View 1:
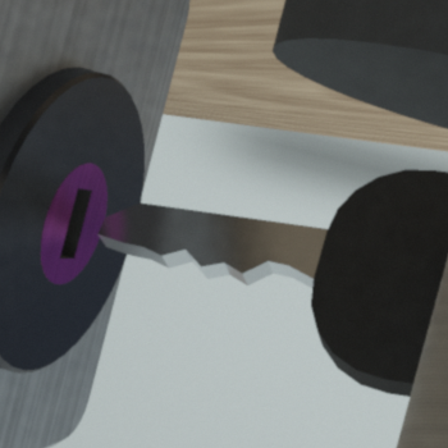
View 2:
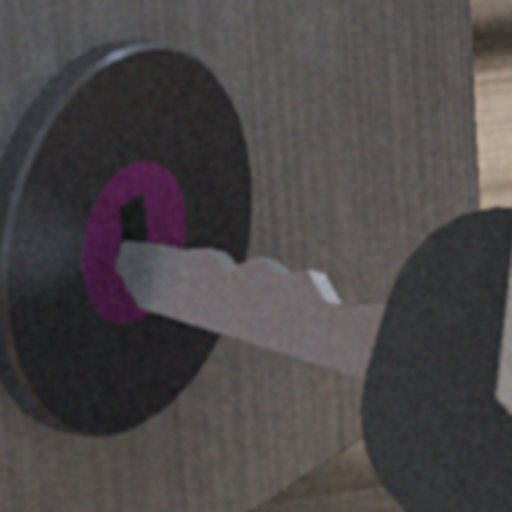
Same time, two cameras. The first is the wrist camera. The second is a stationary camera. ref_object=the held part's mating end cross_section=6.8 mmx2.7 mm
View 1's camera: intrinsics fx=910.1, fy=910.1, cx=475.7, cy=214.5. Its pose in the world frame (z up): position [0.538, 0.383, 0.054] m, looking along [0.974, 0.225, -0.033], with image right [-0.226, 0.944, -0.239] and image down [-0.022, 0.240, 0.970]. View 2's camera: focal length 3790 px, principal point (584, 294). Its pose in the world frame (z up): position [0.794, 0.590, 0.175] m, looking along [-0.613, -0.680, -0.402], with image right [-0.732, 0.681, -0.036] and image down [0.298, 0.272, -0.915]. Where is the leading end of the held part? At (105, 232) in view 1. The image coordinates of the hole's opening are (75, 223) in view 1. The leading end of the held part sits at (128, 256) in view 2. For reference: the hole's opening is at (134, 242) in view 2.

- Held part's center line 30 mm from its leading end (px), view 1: (384, 272)
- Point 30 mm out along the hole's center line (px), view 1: (359, 294)
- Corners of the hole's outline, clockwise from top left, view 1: (77, 188), (91, 190), (74, 258), (59, 258)
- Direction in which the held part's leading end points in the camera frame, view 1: [-0.99, -0.14, 0.07]
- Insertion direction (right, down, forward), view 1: [-0.97, -0.24, 0.04]
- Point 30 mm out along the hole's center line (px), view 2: (455, 315)
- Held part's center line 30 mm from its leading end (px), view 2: (462, 361)
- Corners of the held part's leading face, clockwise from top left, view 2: (123, 241), (141, 246), (134, 271), (116, 266)
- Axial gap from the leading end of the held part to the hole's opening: 1.9 mm
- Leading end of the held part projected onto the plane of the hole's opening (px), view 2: (109, 252)
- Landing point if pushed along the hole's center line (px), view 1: (88, 228)
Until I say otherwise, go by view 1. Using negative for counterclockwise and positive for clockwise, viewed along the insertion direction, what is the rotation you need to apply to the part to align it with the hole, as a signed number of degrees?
-29.2°
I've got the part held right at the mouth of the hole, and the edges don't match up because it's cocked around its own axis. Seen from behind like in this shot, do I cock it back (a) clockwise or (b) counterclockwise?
b
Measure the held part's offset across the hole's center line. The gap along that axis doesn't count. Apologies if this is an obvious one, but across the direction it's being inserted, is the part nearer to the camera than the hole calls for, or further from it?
further
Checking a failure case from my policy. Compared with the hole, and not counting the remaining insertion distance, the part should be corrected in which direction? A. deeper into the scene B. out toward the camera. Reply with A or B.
B
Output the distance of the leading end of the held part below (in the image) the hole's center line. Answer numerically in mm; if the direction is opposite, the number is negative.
+0.1
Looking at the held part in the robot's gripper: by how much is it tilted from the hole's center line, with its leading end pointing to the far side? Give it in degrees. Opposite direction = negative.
+2.9
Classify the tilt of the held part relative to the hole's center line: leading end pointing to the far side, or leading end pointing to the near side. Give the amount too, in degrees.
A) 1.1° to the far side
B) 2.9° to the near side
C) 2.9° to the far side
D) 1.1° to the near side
C
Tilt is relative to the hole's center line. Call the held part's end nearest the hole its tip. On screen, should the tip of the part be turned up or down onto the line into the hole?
up
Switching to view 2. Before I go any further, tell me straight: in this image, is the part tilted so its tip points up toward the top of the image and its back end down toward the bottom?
Yes
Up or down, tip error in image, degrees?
Up 4.0°
